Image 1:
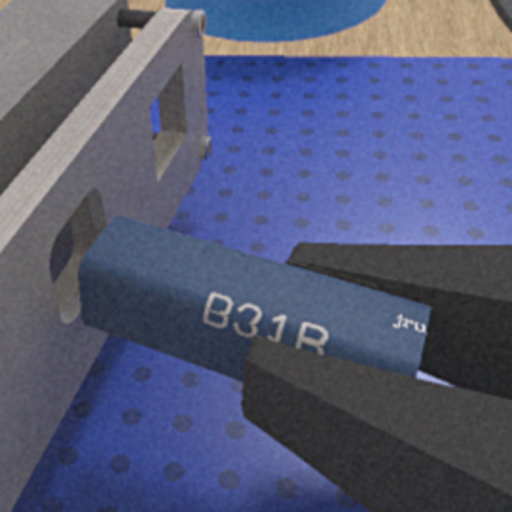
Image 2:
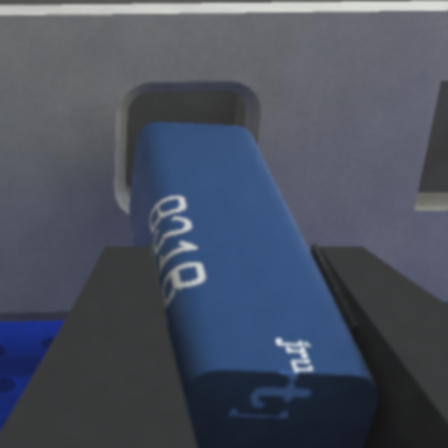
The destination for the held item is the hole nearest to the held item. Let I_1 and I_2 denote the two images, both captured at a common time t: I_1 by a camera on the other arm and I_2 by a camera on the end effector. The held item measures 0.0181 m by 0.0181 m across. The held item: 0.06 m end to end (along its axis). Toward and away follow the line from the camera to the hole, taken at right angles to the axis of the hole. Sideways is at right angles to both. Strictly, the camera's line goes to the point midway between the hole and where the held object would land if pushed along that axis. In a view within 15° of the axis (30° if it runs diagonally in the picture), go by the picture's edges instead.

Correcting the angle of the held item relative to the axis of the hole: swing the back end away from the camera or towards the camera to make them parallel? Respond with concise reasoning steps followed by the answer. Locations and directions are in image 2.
If it were straight, the held item would be seen about 24° from end-on
It's seen about 26° from end-on
Its back end leans 26 - 24 = 2° away from the camera, so its leading end points towards the camera
Final answer: Towards
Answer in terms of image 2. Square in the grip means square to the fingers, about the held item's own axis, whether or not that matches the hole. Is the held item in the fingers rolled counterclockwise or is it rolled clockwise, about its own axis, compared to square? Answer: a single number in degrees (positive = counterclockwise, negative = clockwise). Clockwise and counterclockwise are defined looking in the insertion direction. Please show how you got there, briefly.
Across its leading end, its midline runs from (132, 175) to (247, 180)
Square in the fingers, that would run from (132, 178) to (247, 178)
So it's rolled about 3° clockwise
Final answer: -3
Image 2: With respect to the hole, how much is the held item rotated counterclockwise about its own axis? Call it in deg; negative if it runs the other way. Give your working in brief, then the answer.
Across its leading end, its midline runs from (132, 175) to (247, 180)
Matched to the hole, that would run from (132, 178) to (247, 178)
So it's rolled about 3° clockwise
Final answer: -3
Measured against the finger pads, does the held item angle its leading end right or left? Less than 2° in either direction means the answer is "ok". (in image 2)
ok
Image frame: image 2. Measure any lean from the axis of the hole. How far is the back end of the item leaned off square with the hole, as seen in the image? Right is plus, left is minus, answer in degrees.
-4°
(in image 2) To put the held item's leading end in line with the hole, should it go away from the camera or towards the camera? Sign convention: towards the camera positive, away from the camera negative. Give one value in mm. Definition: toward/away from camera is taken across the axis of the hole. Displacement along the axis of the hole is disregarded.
2.5
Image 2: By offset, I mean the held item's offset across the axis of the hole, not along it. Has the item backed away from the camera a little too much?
Yes
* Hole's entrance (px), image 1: (82, 255)
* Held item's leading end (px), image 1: (101, 269)
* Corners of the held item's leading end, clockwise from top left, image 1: (120, 208), (123, 273), (82, 331), (76, 264)
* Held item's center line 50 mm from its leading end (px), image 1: (352, 351)
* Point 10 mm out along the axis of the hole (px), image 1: (127, 265)
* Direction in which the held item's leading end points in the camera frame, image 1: [-0.90, -0.24, 0.37]
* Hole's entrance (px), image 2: (186, 152)
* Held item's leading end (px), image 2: (189, 178)
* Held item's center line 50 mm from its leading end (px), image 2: (249, 378)
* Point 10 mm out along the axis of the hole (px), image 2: (198, 175)
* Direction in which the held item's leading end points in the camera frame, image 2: [0.00, -0.53, 0.85]
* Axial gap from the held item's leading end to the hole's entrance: 4.0 mm
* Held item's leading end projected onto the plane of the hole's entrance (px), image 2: (185, 169)
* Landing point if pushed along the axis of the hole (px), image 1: (84, 265)
